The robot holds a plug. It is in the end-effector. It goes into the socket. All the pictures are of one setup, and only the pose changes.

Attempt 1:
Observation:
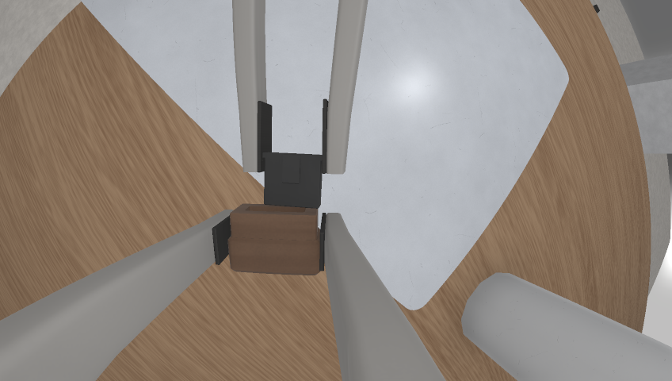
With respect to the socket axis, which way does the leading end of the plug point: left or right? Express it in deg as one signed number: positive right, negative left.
-2
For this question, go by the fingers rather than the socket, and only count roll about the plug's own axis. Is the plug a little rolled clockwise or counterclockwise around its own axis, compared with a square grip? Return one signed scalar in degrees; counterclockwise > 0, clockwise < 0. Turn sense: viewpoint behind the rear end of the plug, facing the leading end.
+2
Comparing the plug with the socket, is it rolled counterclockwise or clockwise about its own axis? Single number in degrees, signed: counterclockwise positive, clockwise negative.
-6

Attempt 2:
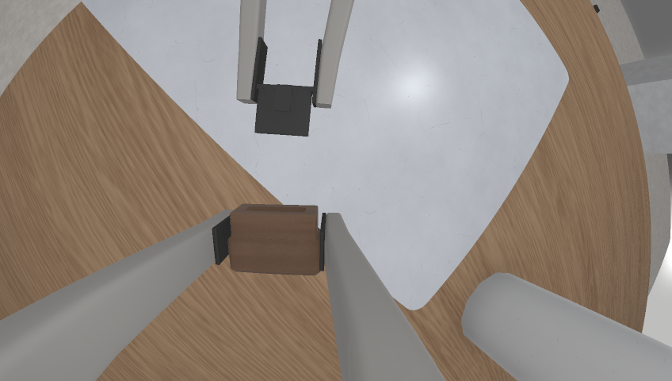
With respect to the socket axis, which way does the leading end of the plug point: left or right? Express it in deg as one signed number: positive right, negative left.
-4
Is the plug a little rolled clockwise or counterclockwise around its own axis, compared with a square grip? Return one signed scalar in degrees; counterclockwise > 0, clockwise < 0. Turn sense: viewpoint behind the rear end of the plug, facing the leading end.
0
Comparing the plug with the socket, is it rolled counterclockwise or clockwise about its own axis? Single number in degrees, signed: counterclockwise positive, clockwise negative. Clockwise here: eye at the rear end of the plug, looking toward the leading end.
0

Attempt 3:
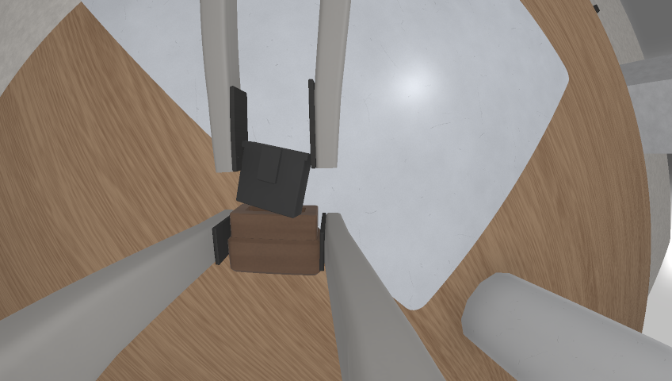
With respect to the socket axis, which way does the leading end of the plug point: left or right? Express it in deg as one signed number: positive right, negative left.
-10
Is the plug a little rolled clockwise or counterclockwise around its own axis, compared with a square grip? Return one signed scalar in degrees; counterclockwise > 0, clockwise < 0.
-13
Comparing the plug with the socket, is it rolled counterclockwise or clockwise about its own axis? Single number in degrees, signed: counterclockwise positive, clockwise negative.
-16
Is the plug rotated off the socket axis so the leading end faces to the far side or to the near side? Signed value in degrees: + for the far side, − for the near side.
+2

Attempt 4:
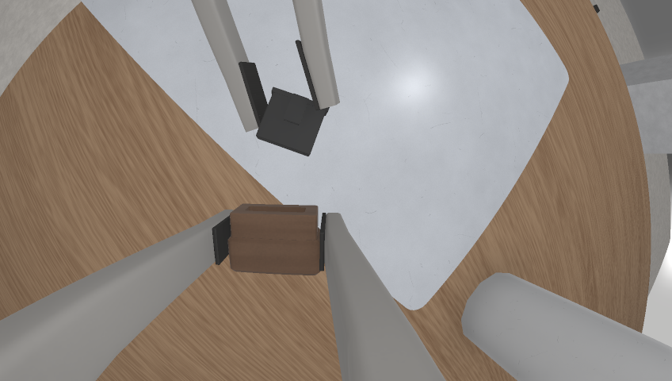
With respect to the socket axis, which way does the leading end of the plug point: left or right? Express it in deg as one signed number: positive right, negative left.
-20
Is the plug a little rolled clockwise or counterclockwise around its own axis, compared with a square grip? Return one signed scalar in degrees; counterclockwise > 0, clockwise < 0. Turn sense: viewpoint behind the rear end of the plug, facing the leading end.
+26
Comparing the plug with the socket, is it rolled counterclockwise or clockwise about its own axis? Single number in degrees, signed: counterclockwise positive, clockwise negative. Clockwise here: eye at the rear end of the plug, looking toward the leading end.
+6
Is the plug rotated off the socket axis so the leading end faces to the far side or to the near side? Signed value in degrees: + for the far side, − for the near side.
-8

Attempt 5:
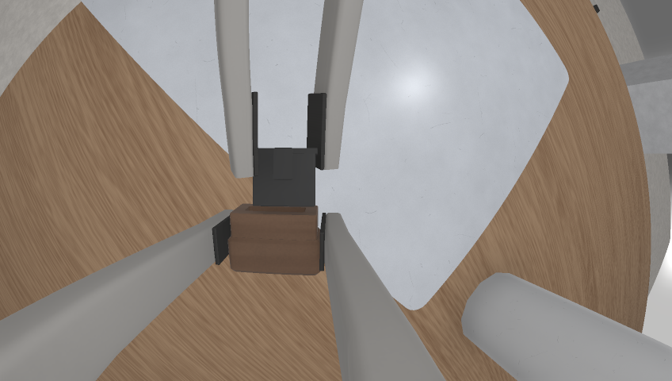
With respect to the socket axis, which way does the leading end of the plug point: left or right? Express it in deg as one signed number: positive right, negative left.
-1
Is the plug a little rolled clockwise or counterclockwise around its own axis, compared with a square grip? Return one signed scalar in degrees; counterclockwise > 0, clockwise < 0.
-25
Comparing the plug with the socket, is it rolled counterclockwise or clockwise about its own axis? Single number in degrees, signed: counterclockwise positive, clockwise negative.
0
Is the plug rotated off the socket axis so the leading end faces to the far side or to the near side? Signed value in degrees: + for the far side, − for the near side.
-9

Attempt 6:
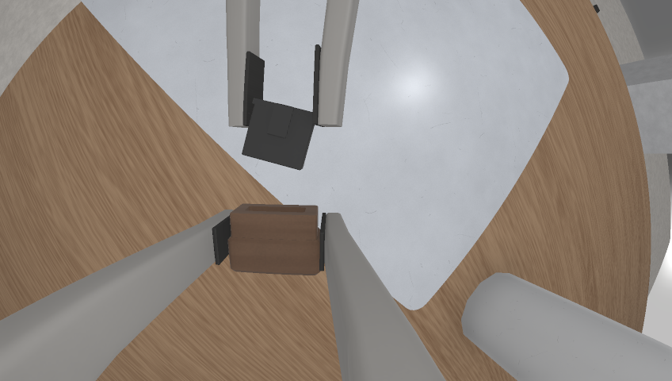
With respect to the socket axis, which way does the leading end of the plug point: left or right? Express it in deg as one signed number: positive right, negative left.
-14
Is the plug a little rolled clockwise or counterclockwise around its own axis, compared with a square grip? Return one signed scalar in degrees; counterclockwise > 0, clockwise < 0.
+10
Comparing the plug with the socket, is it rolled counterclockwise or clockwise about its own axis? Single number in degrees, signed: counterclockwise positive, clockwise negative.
-2

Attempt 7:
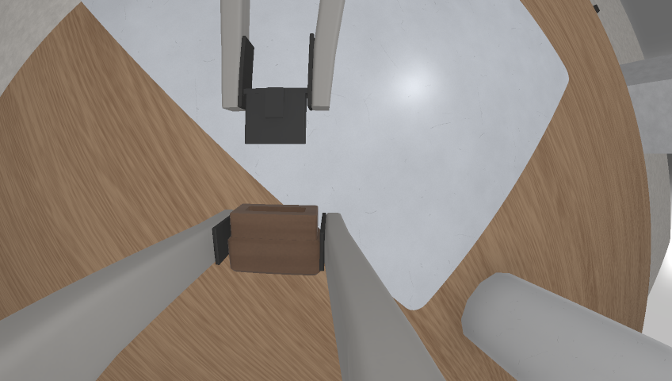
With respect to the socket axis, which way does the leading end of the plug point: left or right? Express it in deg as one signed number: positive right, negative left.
0
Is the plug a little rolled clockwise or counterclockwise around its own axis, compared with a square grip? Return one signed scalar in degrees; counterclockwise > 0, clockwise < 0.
0
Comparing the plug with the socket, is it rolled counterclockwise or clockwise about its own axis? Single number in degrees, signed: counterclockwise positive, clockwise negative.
0
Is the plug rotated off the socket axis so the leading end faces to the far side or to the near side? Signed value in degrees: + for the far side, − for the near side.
0

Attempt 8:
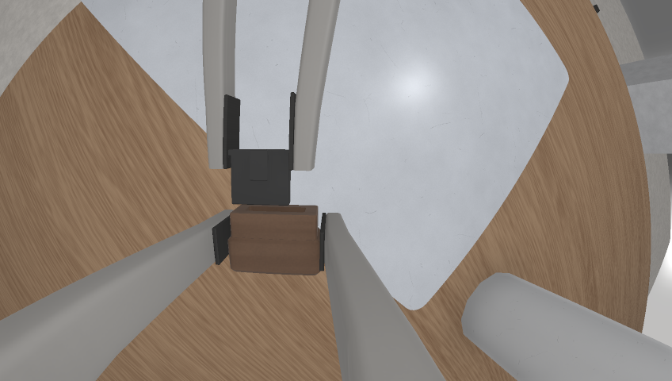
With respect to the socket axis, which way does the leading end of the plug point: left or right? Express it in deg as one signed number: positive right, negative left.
0
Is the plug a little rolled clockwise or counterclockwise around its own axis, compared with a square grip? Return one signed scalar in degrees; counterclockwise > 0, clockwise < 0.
+5
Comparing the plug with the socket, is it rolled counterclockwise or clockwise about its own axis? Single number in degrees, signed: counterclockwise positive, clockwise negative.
+2
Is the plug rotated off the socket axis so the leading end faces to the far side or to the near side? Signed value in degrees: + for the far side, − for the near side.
0
